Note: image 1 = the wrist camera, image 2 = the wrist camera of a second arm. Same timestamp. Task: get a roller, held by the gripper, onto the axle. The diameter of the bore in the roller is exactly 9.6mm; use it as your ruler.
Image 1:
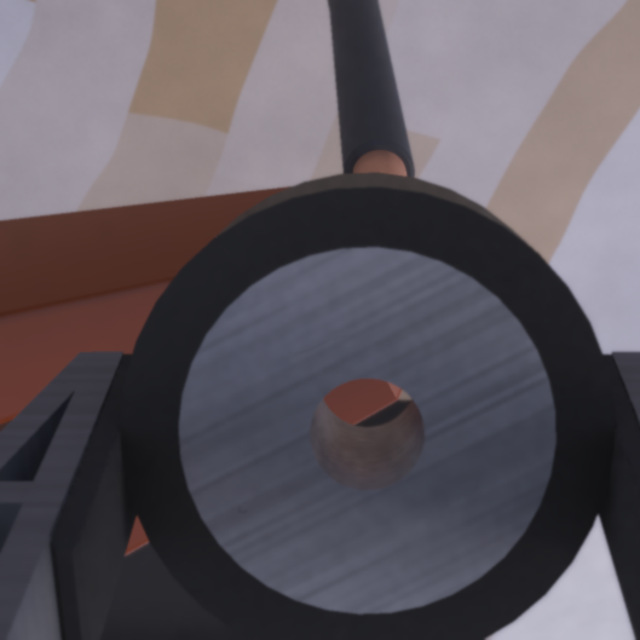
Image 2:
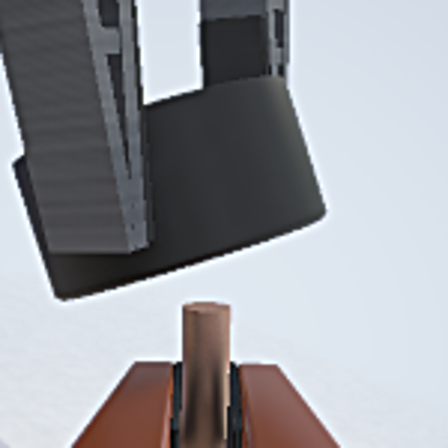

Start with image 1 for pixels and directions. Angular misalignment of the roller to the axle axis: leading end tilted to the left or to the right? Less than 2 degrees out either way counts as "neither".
neither
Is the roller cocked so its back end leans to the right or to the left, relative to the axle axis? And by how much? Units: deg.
0.6 degrees left
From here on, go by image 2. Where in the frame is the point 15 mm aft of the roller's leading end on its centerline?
(160, 159)
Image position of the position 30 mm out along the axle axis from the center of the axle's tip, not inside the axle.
(211, 107)
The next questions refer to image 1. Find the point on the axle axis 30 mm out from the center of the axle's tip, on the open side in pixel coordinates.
(431, 522)
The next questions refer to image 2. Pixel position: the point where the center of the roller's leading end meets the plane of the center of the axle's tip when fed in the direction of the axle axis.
(190, 311)
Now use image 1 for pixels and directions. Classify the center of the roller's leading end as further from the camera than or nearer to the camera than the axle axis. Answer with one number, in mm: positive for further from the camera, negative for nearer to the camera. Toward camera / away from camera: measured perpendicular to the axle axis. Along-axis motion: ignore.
-1.1
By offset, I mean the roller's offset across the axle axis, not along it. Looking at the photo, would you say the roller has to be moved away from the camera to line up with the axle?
Yes
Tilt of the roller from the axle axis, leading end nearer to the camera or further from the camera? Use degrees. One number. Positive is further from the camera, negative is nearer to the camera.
19.4
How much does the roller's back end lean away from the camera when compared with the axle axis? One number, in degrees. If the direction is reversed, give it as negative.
-19.4
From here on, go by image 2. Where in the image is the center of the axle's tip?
(206, 306)
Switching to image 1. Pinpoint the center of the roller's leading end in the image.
(367, 380)
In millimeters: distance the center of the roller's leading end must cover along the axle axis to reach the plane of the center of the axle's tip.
8.0 mm
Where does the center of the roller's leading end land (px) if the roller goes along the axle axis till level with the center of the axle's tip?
(363, 339)
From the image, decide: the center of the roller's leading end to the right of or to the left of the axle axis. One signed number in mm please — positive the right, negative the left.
-4.3
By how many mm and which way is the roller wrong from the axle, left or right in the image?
4.3 mm left
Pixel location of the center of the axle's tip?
(404, 343)
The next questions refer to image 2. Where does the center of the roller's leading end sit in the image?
(191, 257)
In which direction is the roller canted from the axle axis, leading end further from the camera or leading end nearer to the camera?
Nearer
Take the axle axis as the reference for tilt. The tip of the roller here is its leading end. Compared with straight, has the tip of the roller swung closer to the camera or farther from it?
closer
